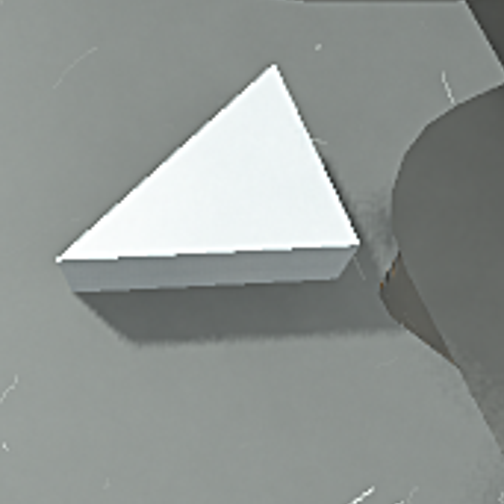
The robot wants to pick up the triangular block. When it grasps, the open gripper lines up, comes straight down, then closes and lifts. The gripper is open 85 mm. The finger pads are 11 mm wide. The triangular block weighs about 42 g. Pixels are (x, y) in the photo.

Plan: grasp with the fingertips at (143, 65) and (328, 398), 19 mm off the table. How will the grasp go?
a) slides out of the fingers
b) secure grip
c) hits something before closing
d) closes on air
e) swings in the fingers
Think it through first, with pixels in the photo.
Way in: clear.
The fingers overlap it by 18 mm from their tips.
Width at the pads: 31 mm
Once gripped, the pads press on it about 20° from head-on.
Weight: about 42 g
Center of mass: (227, 209), 1 mm horizontally from the middle of where it's gripped
The pads can hold that.
Answer: b
